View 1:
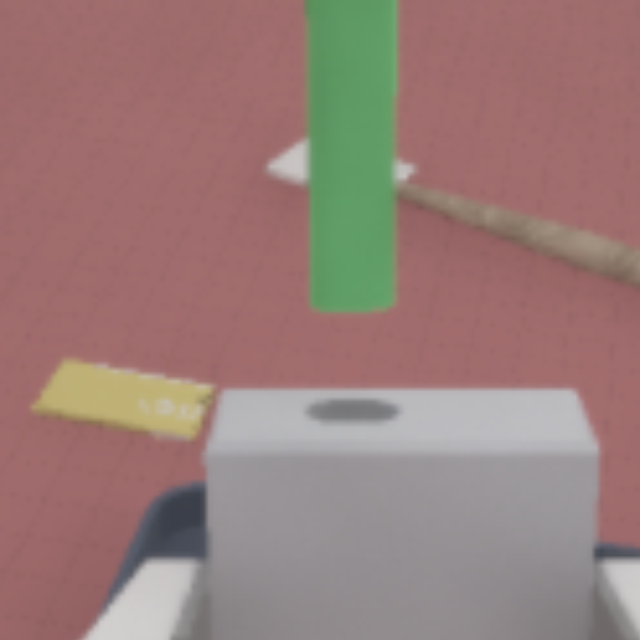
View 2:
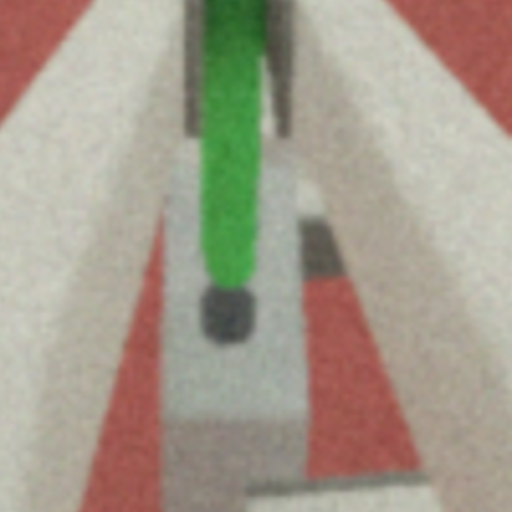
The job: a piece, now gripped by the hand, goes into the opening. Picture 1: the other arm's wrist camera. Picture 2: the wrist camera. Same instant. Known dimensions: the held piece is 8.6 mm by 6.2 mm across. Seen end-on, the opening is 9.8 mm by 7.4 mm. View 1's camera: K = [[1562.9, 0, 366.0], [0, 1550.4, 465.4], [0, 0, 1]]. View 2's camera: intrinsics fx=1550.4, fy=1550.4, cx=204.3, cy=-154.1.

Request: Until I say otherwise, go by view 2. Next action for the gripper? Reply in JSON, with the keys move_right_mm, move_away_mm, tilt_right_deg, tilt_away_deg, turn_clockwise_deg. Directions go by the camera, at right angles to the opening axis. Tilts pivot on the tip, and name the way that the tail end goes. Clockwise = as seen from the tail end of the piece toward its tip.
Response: {"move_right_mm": 0.1, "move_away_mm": 0.0, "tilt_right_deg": 0, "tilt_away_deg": 0, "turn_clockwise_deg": 15}

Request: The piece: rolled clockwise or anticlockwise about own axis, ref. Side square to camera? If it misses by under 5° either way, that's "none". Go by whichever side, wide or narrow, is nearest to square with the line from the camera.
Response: Anticlockwise

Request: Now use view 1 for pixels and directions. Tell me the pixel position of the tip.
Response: (352, 303)

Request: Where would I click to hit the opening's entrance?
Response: (352, 411)

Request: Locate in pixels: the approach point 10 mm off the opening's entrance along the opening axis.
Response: (352, 318)

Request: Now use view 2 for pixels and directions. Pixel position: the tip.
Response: (228, 257)

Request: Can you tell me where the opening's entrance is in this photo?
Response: (227, 312)

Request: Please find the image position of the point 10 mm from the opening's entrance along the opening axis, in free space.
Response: (228, 265)

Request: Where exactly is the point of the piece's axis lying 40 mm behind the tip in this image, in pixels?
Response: (233, 31)

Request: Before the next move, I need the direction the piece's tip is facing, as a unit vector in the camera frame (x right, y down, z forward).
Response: [0.00, 0.77, 0.64]

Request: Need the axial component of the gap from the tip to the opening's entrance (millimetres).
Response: 12 mm

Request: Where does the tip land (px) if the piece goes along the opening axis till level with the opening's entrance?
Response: (227, 311)

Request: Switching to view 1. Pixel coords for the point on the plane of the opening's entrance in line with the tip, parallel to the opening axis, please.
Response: (352, 410)

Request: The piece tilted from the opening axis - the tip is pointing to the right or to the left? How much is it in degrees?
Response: 0°
